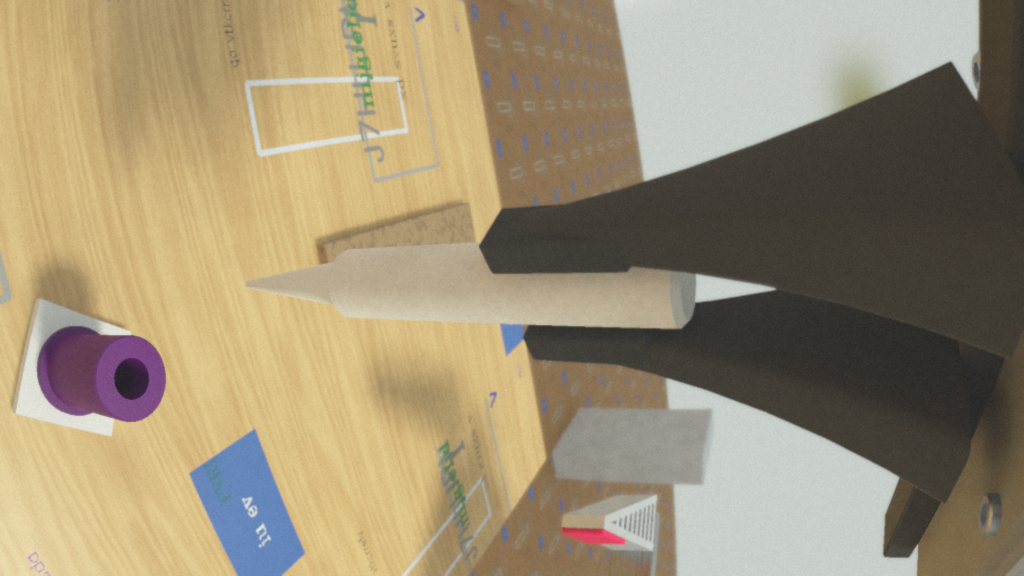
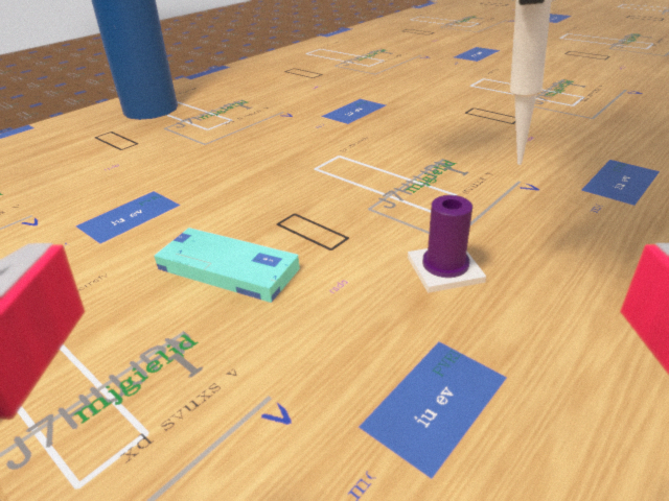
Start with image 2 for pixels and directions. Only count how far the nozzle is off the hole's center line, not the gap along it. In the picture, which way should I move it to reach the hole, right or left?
left

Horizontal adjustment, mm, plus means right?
-25 mm

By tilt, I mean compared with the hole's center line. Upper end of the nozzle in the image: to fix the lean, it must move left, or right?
right

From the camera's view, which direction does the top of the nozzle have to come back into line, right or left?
Right
